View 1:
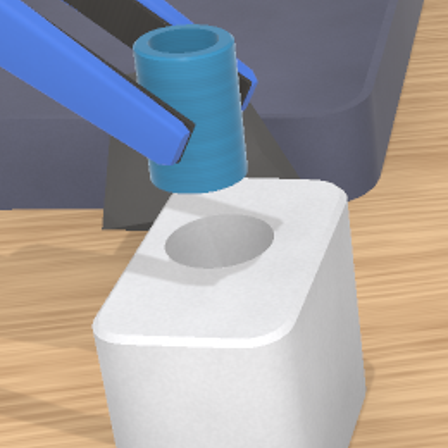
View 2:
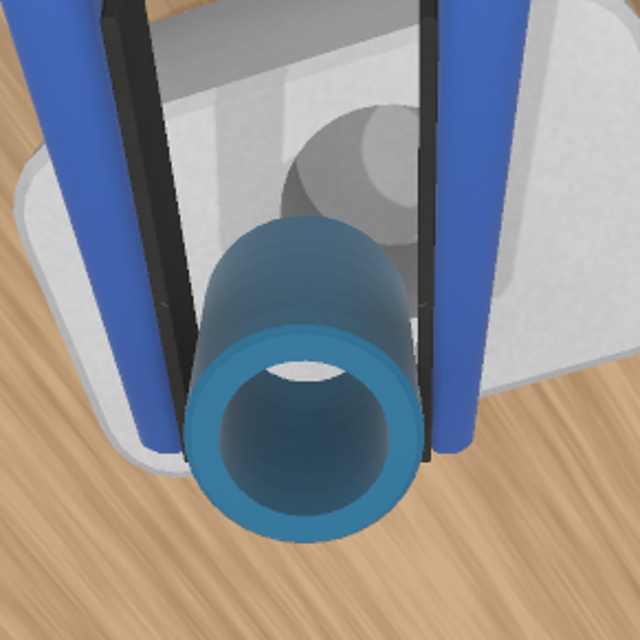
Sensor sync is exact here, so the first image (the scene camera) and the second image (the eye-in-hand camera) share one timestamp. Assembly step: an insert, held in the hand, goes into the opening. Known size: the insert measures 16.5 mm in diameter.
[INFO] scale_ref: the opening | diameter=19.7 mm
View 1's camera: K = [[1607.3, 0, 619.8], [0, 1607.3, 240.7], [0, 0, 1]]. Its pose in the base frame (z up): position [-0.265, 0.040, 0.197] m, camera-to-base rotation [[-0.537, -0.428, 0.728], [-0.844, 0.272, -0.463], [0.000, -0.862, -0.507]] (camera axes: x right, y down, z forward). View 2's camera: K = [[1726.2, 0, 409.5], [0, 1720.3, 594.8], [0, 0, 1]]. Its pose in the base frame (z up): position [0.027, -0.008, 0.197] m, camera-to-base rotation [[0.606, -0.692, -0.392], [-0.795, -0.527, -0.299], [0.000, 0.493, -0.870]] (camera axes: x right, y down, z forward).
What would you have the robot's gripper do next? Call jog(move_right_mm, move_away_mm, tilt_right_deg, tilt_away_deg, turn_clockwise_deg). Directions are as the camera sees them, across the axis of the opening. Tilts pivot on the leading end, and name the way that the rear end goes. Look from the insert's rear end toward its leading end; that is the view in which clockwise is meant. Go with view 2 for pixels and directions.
jog(6.4, -3.4, -3, 0, 0)
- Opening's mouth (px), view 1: (219, 240)
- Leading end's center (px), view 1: (199, 173)
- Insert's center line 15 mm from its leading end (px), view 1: (189, 93)
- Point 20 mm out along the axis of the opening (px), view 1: (205, 143)
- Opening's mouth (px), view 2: (391, 215)
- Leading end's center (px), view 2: (306, 314)
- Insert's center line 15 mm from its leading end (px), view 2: (305, 386)
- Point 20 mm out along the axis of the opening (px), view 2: (388, 292)
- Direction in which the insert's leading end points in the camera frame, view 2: [-0.05, -0.49, 0.87]
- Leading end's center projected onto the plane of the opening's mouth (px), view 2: (316, 245)
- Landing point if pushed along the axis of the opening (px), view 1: (212, 260)
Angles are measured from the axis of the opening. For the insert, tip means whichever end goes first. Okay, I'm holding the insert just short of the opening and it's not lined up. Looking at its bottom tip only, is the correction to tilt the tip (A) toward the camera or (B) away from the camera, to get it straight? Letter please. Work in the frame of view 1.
B
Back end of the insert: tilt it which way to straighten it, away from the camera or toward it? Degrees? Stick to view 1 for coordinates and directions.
Toward the camera, 2°
